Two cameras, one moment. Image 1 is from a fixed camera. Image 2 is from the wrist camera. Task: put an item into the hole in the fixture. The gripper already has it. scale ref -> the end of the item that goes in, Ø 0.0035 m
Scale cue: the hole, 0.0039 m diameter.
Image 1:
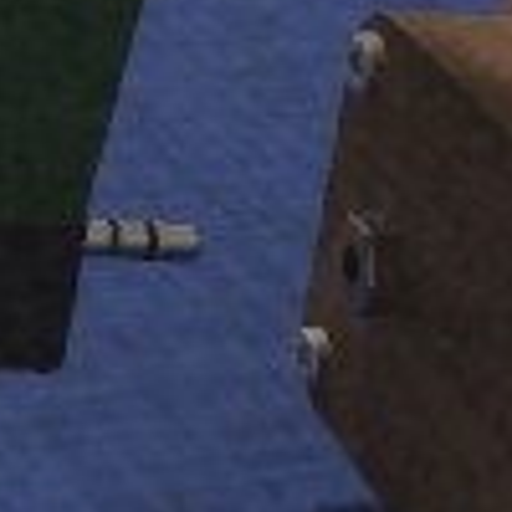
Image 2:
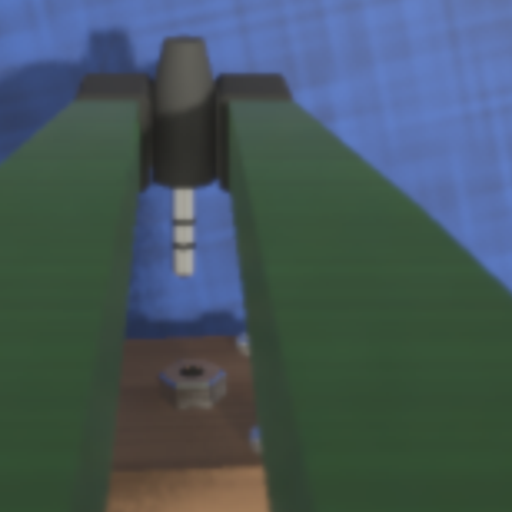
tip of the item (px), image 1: [195, 244]
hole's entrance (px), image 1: [350, 263]
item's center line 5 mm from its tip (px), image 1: [143, 241]
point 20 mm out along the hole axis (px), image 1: [148, 263]
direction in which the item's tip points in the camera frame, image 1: [0.98, 0.07, 0.19]
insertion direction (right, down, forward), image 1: [0.98, 0.02, 0.22]
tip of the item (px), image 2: [183, 273]
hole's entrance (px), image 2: [191, 372]
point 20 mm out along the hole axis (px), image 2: [186, 241]
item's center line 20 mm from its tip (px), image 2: [183, 138]
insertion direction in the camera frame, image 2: [0.04, 0.99, 0.16]
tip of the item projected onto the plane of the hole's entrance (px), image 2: [188, 378]
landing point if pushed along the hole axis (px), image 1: [356, 245]
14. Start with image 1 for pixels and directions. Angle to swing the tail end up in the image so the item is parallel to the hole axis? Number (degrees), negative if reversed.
-3
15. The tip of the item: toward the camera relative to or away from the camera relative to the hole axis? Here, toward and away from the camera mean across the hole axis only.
toward
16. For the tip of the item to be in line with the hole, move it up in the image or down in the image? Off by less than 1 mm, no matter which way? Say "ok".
down
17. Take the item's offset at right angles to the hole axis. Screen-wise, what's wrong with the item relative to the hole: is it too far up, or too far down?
It's too far up on the screen.
